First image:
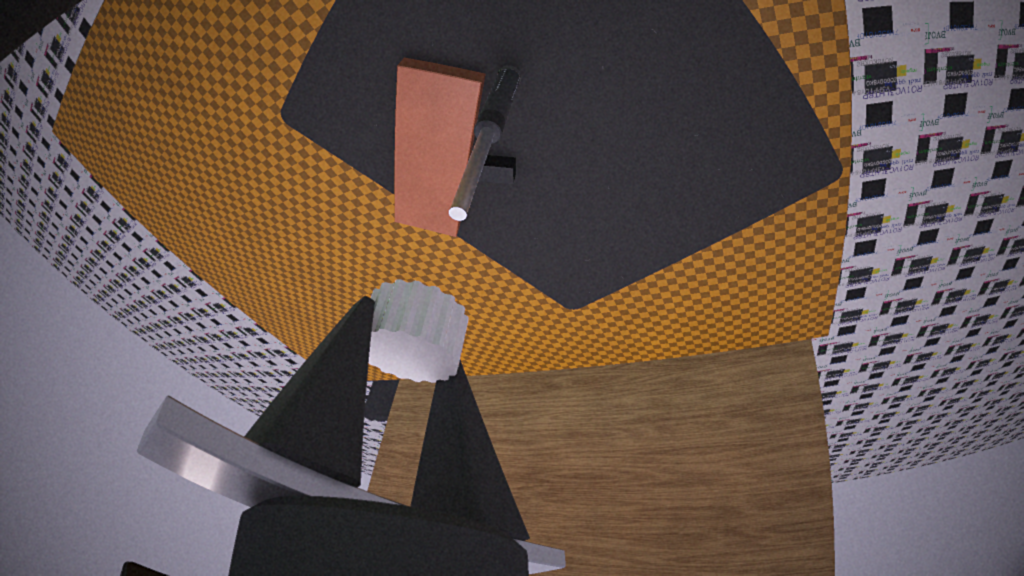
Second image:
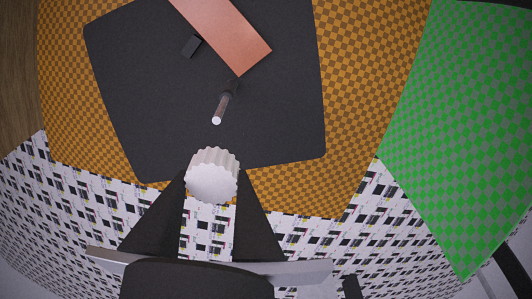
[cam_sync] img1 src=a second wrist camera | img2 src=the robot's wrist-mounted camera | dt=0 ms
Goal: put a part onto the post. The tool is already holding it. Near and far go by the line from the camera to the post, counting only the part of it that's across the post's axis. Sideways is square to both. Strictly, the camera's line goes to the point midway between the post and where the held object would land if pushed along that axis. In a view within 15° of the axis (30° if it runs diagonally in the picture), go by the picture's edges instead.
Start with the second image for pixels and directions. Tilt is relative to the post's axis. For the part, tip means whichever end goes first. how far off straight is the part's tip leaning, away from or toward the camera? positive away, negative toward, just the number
-2°
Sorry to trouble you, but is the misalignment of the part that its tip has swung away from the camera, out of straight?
No
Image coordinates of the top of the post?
x=216, y=120
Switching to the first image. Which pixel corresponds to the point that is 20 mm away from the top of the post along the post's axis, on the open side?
x=444, y=251
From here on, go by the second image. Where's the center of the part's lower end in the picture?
x=215, y=167
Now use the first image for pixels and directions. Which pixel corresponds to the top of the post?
x=457, y=213
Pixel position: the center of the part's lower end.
x=419, y=311
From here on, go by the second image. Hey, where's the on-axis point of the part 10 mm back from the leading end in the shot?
x=212, y=178
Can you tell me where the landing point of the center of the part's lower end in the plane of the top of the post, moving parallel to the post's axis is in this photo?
x=225, y=130
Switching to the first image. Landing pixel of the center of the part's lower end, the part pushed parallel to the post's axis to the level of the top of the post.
x=460, y=193
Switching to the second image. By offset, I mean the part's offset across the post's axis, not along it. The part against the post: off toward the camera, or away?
away
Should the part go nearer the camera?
Yes
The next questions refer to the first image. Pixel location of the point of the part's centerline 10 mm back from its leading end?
x=411, y=338
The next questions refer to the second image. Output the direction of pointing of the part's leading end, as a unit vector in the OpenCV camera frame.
[-0.01, -0.53, 0.85]
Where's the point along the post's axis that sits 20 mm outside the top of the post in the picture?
x=211, y=131
